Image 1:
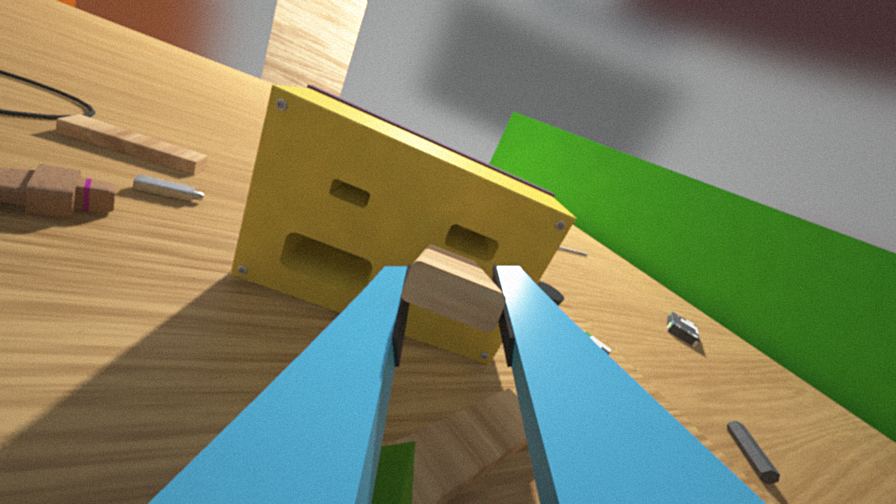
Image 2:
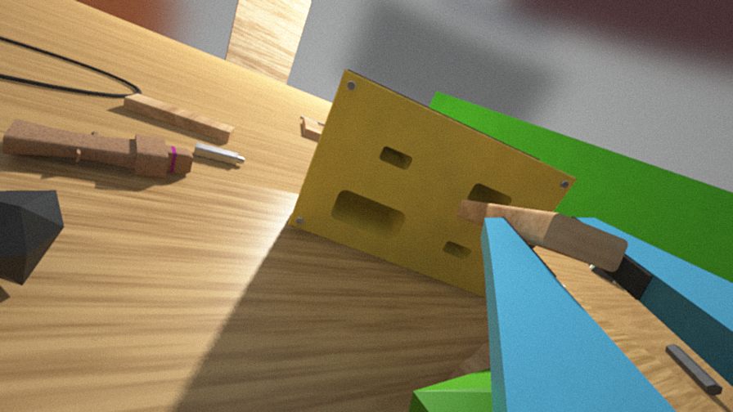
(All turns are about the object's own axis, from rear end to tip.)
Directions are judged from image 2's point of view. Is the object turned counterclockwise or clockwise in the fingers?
Clockwise

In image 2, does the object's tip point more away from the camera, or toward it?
Away

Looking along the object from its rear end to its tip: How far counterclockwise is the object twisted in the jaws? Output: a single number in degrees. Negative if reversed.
-22

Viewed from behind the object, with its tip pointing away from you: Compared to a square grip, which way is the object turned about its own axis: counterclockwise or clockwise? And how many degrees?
22 degrees clockwise
